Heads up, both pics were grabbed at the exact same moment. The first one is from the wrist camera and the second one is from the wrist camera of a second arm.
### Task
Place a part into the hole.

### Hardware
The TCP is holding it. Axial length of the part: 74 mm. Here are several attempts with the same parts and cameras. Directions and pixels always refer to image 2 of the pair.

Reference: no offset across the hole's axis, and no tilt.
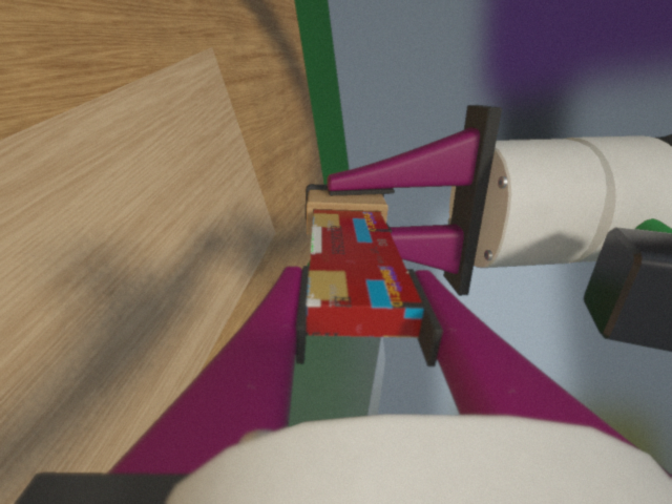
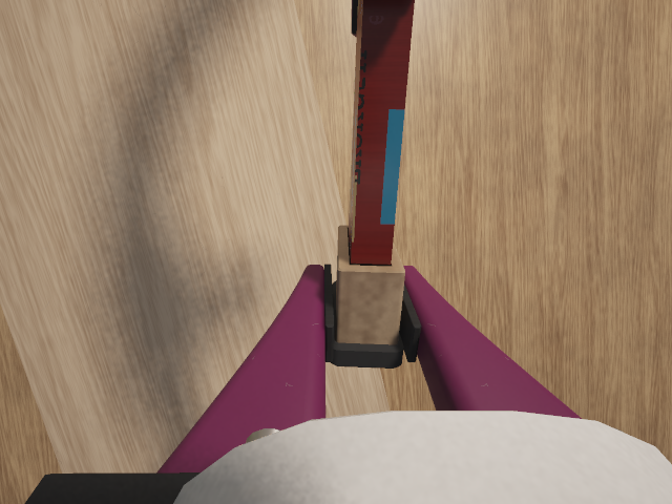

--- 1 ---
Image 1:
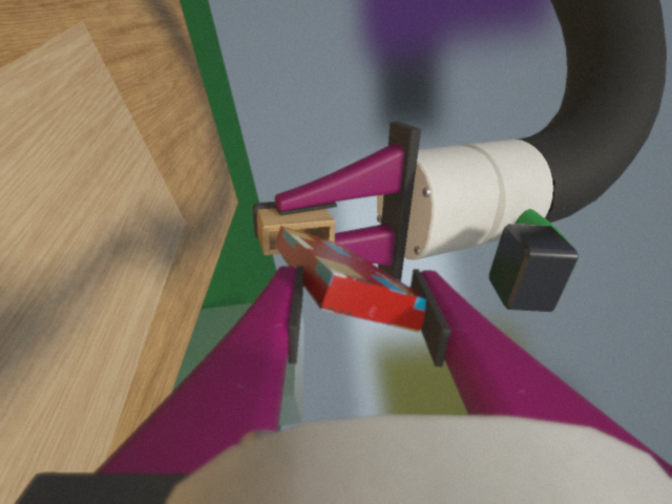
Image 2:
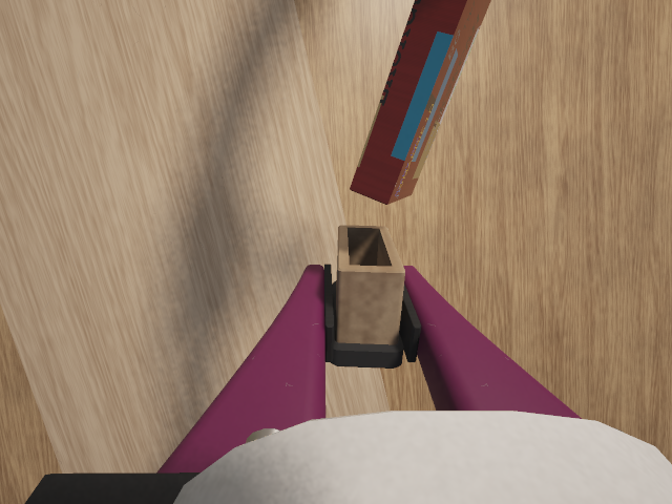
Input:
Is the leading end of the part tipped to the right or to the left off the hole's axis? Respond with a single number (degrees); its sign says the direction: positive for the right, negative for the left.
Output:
-16

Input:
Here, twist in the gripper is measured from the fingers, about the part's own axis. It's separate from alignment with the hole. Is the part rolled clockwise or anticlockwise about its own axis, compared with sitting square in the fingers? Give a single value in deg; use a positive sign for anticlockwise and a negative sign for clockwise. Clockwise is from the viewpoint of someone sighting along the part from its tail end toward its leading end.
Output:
-18

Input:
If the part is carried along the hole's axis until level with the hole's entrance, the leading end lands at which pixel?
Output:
[380, 244]

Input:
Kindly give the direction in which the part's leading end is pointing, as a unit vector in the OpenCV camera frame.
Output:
[-0.31, 0.89, 0.33]

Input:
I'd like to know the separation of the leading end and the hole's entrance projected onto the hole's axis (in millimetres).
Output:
14.2 mm

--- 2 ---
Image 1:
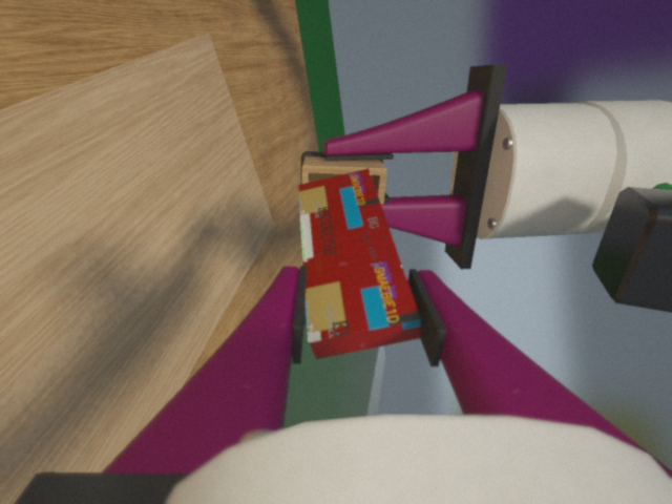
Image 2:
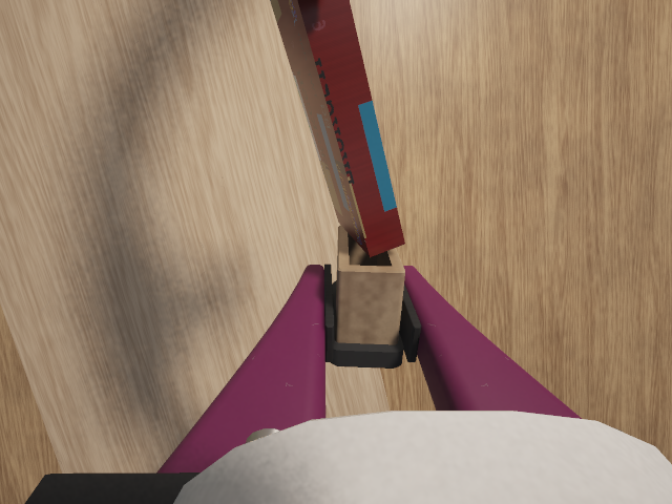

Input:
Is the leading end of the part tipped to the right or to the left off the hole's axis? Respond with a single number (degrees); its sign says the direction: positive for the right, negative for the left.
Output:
17

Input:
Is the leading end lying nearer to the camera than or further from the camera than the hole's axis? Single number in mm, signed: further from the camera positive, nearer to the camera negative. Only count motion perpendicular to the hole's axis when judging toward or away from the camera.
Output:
3.6

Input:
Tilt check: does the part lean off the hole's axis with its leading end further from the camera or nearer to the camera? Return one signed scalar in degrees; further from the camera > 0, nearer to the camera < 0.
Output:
7

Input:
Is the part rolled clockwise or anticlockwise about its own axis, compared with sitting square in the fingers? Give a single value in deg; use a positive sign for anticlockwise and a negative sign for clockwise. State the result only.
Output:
14

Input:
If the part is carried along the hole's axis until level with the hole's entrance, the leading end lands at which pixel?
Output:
[367, 239]

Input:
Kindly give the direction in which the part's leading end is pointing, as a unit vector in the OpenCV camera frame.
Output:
[0.29, 0.87, 0.41]

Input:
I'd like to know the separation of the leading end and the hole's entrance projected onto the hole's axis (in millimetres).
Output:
2.2 mm

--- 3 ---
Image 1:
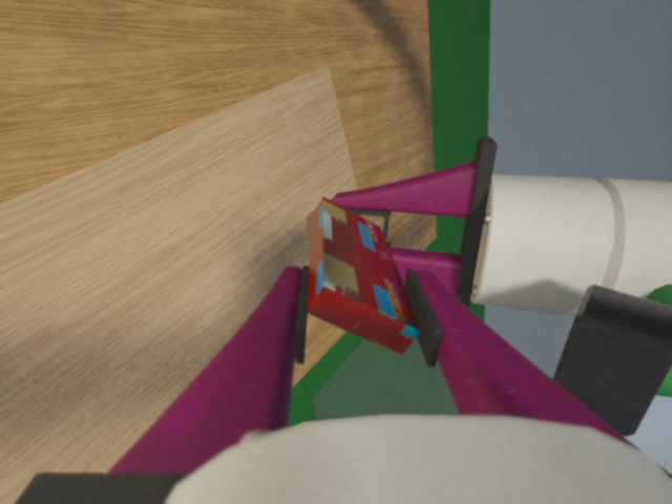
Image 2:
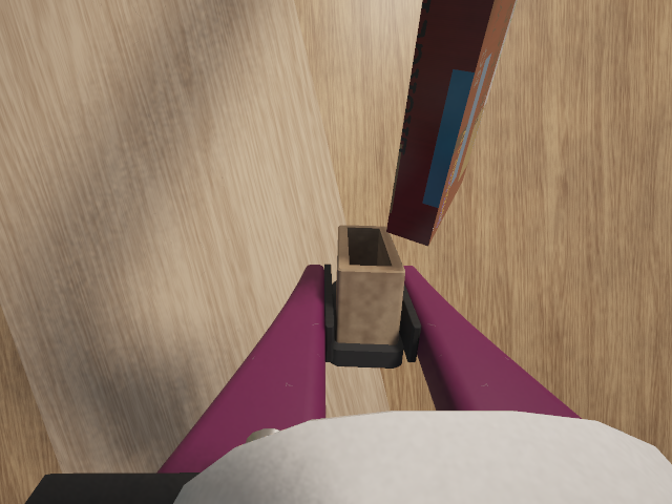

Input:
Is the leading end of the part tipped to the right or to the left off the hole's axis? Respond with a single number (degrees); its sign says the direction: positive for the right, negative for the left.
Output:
-4

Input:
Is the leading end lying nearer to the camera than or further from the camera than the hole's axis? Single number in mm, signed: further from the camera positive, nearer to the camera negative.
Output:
-5.2

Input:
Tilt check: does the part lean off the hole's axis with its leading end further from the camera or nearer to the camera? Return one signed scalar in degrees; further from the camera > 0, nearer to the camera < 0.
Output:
21

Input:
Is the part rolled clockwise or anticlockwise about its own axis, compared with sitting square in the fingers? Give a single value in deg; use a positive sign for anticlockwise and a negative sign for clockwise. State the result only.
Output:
-27

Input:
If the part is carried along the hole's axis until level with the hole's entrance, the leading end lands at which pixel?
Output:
[421, 255]

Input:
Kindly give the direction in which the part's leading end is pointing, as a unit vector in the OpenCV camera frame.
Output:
[-0.01, 0.74, 0.67]

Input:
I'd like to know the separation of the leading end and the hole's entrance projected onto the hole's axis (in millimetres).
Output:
13.0 mm
